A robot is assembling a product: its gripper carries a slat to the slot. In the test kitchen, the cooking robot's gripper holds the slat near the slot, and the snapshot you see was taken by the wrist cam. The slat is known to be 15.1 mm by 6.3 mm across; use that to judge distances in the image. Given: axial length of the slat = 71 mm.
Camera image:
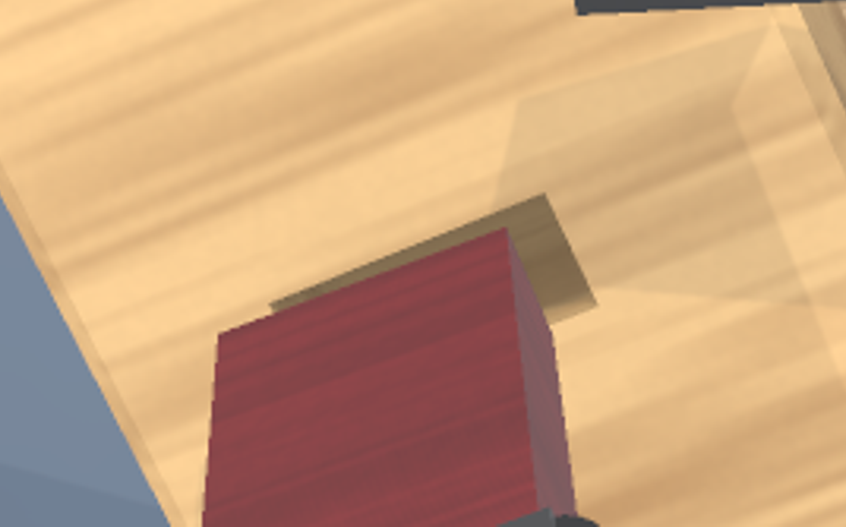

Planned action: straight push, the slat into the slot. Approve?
No. Tilt the slat's rear end 3.1° left, pivoting on its leading end. Turn it 2.5° counterclockwise, as seen from its rear end. Shift the slat 2 mm right and 4 mm away from the camera. Then push it straight in.

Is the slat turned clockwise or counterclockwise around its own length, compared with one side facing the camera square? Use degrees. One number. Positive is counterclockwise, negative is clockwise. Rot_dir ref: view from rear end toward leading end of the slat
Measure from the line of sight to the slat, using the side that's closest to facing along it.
20.7
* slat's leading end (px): [385, 332]
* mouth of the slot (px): [433, 304]
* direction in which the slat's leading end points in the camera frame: [0.00, -0.25, 0.97]
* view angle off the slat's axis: 28.5°
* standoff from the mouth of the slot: 11 mm
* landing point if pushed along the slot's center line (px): [393, 238]
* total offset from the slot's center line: 4 mm
